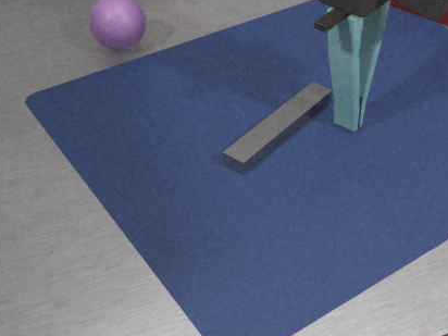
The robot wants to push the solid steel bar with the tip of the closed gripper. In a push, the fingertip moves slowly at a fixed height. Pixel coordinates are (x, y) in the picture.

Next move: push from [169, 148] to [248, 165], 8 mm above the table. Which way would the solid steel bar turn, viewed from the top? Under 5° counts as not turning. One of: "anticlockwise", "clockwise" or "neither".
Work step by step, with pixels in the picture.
In the picture, it goes mostly right.
The center of mass is at [280, 125].
The push's line passes below the center of mass.
Pushing right, below the center of mass, turns it counterclockwise.
Answer: anticlockwise
